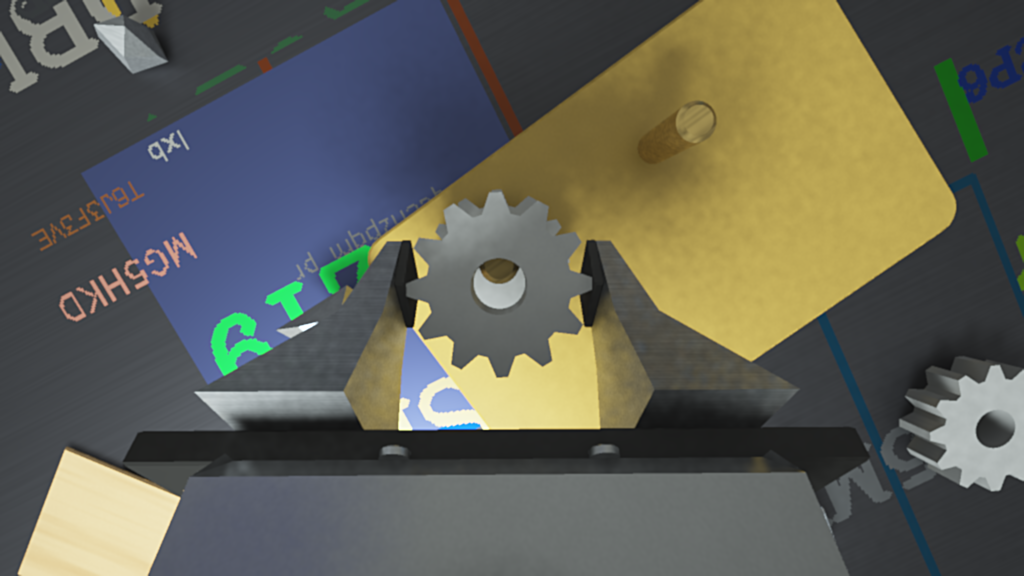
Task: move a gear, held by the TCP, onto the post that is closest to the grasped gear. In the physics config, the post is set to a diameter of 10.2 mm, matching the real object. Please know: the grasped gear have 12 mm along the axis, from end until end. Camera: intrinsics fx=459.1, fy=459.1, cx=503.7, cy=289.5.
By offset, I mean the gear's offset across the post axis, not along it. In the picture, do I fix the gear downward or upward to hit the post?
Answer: Fix it upward in the picture.
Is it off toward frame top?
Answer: No
